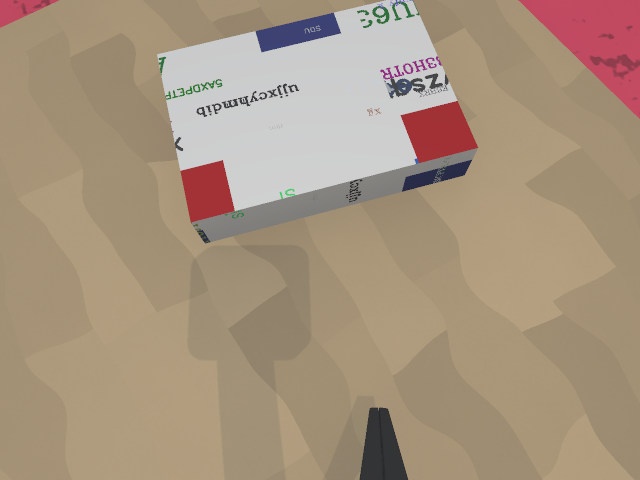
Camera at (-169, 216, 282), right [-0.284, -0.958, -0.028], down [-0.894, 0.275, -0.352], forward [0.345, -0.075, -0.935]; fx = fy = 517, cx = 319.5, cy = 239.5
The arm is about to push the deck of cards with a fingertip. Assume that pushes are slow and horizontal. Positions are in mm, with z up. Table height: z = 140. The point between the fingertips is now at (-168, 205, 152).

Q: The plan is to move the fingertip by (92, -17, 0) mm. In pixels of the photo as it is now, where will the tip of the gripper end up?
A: (332, 88)

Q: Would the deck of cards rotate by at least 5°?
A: Yes

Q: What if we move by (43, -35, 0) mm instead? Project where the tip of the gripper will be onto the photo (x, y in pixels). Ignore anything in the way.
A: (449, 216)

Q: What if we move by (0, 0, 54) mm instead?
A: (407, 403)

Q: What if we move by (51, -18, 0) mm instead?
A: (381, 208)
